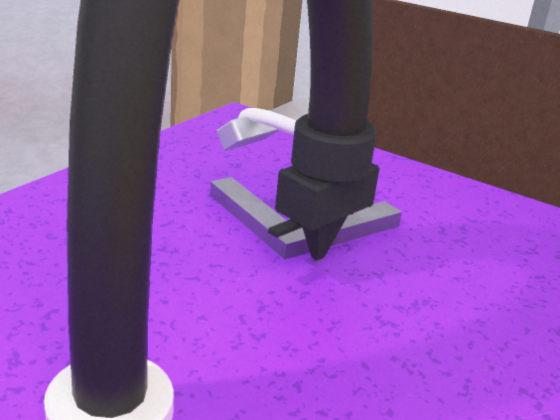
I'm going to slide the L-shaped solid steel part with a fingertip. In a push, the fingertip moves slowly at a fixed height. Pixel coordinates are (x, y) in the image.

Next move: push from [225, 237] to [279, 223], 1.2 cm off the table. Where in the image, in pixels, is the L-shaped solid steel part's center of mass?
[297, 220]

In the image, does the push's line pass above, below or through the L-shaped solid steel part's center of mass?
Through it

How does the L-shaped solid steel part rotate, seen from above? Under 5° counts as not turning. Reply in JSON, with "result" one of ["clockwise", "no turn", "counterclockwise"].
{"result": "no turn"}
